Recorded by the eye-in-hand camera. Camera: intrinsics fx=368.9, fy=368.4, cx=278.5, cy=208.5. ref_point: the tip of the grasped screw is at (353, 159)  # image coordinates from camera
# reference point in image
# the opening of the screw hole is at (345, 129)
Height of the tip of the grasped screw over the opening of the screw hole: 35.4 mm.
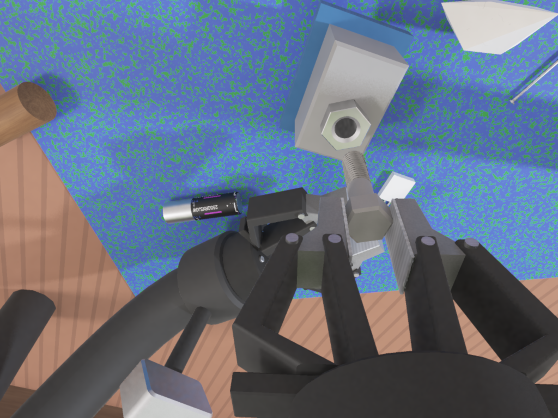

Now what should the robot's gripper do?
It's lined up and straight, so guide it straight in.
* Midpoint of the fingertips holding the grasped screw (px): (364, 216)
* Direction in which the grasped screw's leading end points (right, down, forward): [0.05, -0.61, 0.79]
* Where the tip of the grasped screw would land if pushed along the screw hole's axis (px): (345, 130)
